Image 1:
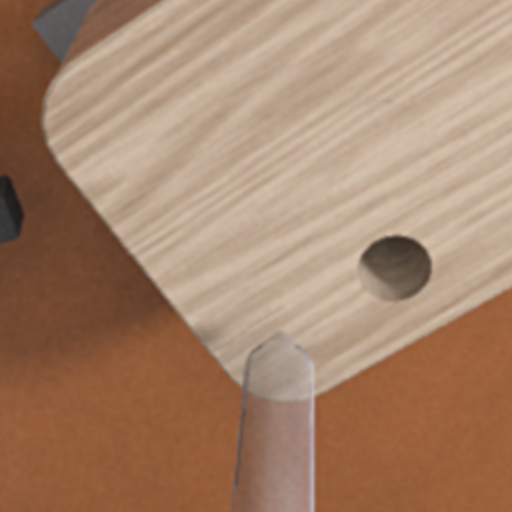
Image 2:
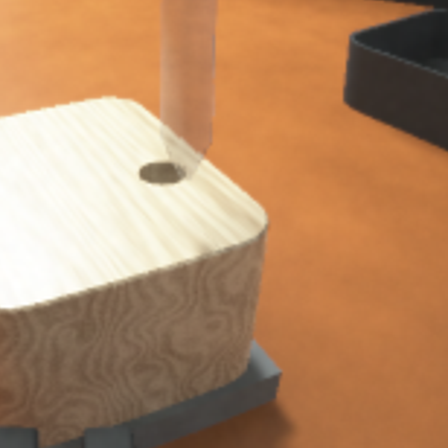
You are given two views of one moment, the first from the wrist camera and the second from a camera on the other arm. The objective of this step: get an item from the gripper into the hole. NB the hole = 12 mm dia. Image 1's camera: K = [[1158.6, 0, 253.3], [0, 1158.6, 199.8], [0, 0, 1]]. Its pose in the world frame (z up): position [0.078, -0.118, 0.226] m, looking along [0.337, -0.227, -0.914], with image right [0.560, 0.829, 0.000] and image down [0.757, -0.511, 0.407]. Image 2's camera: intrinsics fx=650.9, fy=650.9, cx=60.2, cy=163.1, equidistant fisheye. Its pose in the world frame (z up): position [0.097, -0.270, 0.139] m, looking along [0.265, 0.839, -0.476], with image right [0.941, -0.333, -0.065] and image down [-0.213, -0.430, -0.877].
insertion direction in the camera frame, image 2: [0.06, 0.88, 0.48]
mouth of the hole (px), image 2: [162, 172]
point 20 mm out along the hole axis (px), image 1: [410, 332]

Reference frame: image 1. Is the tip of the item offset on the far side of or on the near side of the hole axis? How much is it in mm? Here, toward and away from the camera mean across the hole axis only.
4.2 mm to the far side

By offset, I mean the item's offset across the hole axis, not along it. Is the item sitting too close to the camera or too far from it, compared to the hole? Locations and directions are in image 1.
Too far
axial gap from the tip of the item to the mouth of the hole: 9.7 mm
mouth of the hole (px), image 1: [394, 268]
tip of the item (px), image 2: [185, 177]
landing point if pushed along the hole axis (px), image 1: [279, 307]
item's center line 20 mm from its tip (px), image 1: [277, 412]
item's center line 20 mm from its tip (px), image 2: [187, 91]
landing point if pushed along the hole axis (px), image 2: [184, 216]
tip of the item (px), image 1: [280, 337]
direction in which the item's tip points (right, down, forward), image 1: [0.05, -0.41, 0.91]

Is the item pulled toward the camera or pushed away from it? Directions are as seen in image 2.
pulled

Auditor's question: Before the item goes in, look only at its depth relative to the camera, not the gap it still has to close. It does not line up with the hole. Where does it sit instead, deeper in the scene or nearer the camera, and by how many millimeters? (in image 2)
Nearer the camera, 19.0 mm
